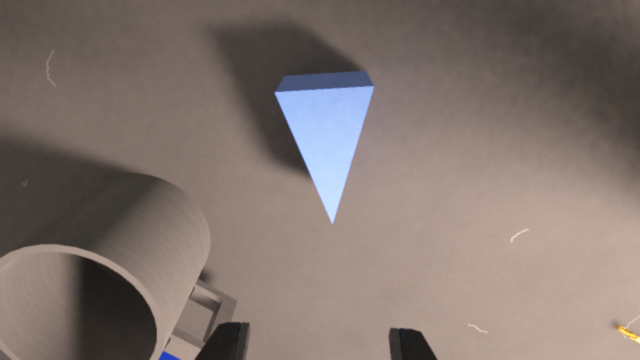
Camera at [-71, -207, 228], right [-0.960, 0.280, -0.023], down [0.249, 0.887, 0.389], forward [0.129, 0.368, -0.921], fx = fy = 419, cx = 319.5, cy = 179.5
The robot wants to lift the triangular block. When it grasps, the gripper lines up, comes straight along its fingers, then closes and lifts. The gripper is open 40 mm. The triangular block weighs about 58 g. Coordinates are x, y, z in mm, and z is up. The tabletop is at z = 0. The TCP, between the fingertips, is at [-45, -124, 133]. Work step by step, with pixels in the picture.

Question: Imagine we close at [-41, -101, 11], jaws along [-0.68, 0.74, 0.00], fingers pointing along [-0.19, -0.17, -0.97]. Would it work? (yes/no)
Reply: Open fingertips: [299, 192] and [358, 224]
Their height above the table: 11 mm
Way in: clear.
Between the pads: nothing. They close 6 mm to the side of it.
Answer: no
